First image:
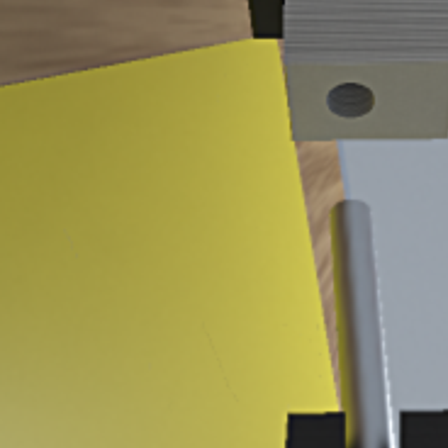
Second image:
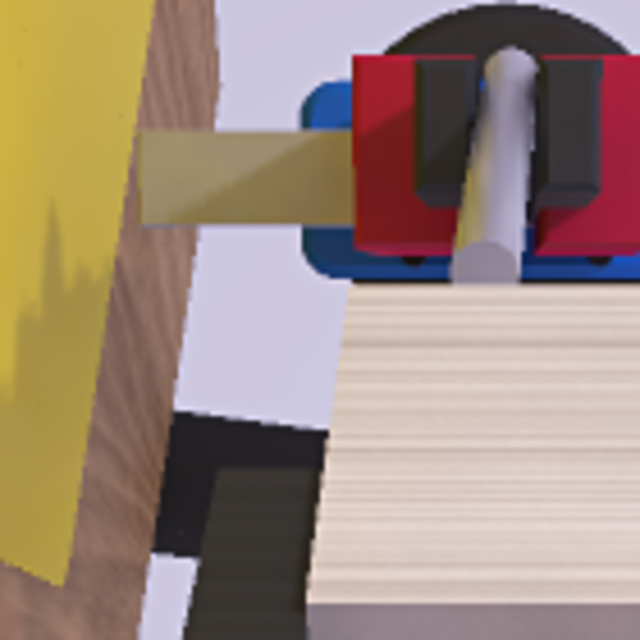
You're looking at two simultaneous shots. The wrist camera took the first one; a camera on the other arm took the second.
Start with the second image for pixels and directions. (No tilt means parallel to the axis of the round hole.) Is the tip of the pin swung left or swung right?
It's swung left.
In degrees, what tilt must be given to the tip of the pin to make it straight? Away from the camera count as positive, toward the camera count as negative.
+6°
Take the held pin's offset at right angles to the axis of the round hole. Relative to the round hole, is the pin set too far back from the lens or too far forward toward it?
Too far back from the lens, 3.8 mm.
